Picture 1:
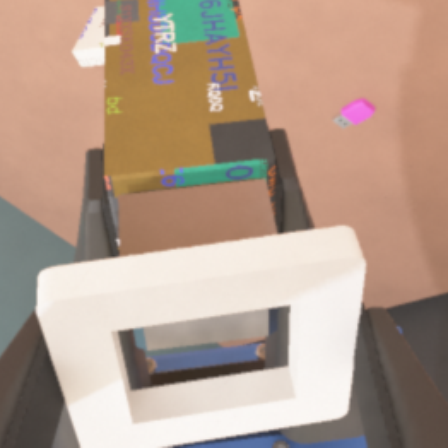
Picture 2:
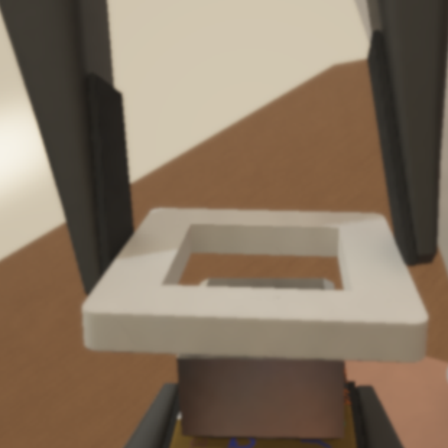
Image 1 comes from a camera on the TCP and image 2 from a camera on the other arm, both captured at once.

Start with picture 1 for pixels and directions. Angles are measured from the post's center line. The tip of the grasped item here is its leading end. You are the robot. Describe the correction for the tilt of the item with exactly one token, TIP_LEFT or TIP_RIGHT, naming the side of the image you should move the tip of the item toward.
TIP_RIGHT
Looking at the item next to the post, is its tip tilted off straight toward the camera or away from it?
Its tip is tilted off away from the camera.
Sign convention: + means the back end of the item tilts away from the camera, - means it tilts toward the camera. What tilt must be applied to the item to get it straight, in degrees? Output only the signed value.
+2
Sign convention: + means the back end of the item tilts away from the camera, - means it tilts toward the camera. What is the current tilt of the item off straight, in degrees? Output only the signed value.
-2
